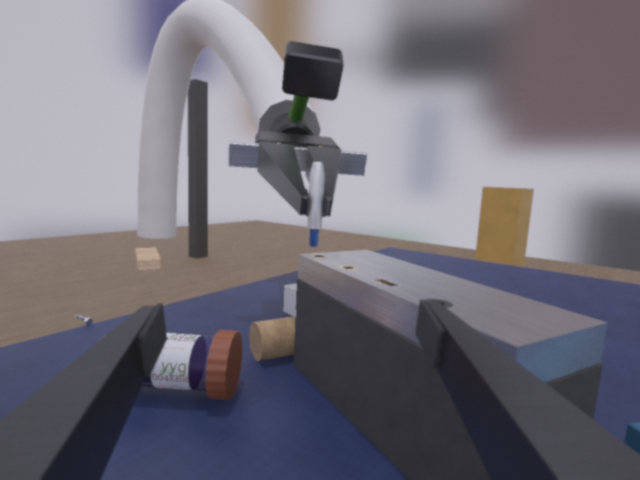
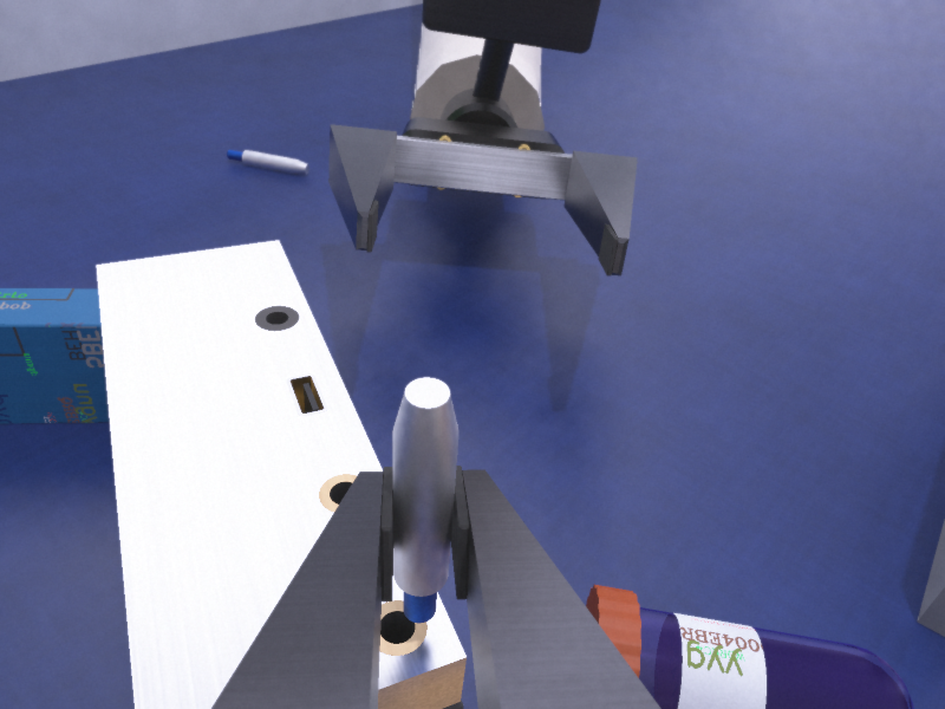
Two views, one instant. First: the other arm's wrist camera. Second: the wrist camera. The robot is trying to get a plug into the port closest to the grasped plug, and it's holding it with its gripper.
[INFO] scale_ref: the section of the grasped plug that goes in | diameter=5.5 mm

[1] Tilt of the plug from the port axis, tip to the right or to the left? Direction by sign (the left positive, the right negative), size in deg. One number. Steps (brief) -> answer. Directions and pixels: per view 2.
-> Tip at (419, 610)
30 mm back along its center line: (423, 493)
If it were straight, that would be at (427, 490)
The difference has a component of 3.1 px to the left
At about 7.07 px/mm, that's 3.1 / 7.07 = 0.4 mm
Its top leans asin(0.4 / 30) = 1° that way, so its tip points to the right
=> -1

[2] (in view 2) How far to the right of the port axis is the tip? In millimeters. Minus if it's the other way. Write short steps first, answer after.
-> Tip at (419, 610), port at (397, 627)
Gap along the axis ≈ 5.7 mm
Pushed straight in, it lands at (418, 629)
Its miss has a component of 21.5 px to the right
Scale that way ≈ 5.84 px/mm
Offset = 21.5 / 5.84 = 3.7 mm
=> +3.7

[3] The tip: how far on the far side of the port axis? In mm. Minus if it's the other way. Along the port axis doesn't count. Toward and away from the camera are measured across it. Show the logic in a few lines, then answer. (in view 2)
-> View 2: tip at (419, 610), port at (397, 627)
View 1: tip at (313, 246), port at (319, 256)
Let g be the gap along the axis, d the offset away from view 2's camera, and s the offset to the right in view 2
s ≈ 3.7 mm
In view 2 it looks 2.6 mm out along the axis: 0.52 g + 0.85 d - 0.02 s = 2.6
In view 1 it looks 5.5 mm out along the axis: 0.98 g - 0.19 d - 0.02 s = 5.5
Solving: g = 5.6 mm, d = -0.3 mm
=> -0.3

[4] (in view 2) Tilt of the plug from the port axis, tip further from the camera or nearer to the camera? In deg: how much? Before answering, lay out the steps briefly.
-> Tip at (419, 610)
30 mm back along its center line: (423, 493)
If it were straight, that would be at (427, 490)
The difference has a component of 3.4 px nearer to the camera
At about 5.41 px/mm, that's 3.4 / 5.41 = 0.6 mm
Its top leans asin(0.6 / 30) = 1° that way, so its tip points further from the camera
=> Further, 1°
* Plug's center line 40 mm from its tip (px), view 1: (317, 178)
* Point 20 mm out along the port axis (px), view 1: (320, 222)
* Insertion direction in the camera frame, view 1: [-0.04, 0.99, 0.15]
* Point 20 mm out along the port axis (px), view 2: (399, 555)
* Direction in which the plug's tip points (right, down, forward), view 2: [-0.06, 0.77, 0.63]
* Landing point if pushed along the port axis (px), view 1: (312, 255)

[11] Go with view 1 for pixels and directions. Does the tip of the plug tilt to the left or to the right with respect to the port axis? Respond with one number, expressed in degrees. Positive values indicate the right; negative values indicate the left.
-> -1
